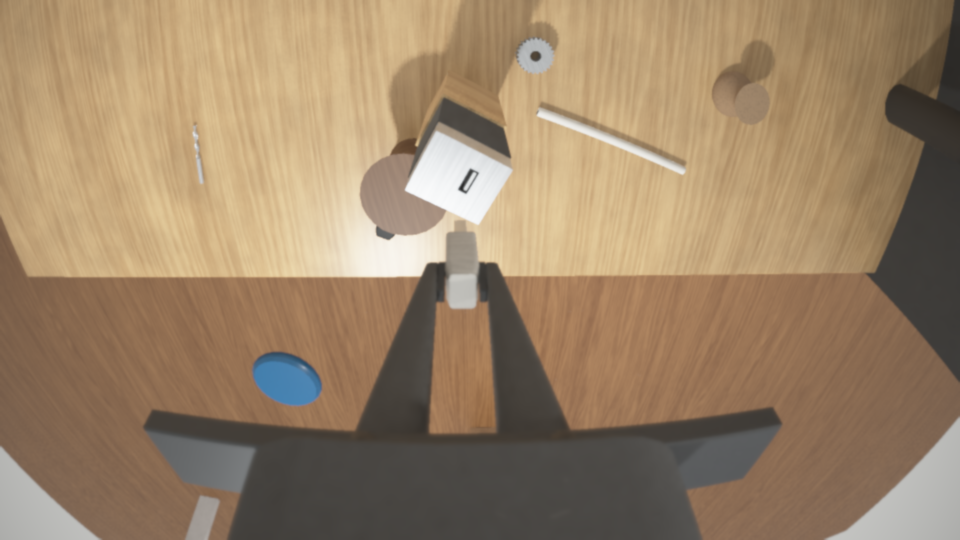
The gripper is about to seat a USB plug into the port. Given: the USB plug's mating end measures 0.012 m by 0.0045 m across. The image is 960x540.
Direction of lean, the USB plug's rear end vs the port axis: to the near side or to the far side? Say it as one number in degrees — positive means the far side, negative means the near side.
0
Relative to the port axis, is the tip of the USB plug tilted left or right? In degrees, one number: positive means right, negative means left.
-2
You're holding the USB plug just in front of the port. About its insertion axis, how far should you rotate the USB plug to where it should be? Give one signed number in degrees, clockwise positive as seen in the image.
+28°
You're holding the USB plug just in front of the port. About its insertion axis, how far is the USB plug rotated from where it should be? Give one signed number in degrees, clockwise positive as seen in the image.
-28°
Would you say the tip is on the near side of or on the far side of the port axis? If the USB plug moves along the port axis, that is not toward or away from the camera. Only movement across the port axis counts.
far side
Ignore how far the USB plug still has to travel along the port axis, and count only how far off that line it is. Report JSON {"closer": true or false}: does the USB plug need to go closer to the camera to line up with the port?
{"closer": true}
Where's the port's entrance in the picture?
(468, 181)
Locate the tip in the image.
(460, 234)
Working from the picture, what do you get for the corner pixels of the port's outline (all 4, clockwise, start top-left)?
(470, 167), (479, 172), (466, 194), (456, 190)
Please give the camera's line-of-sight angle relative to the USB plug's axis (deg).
30°
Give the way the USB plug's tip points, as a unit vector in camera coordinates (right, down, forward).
[-0.06, -0.57, 0.82]
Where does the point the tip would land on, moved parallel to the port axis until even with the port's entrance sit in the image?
(461, 187)
